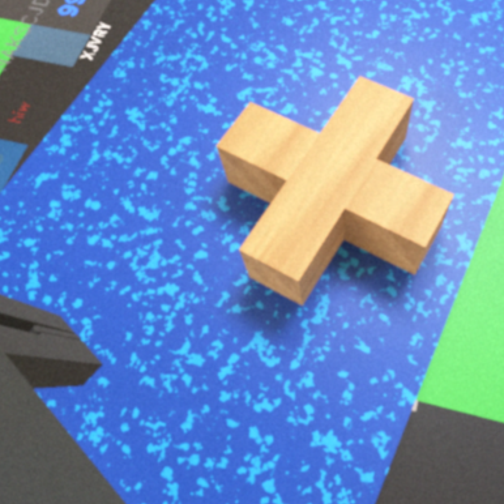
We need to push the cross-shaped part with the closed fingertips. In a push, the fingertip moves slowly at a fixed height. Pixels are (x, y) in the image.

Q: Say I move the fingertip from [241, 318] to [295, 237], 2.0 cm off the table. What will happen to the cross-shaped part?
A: It slides along with almost no turn.
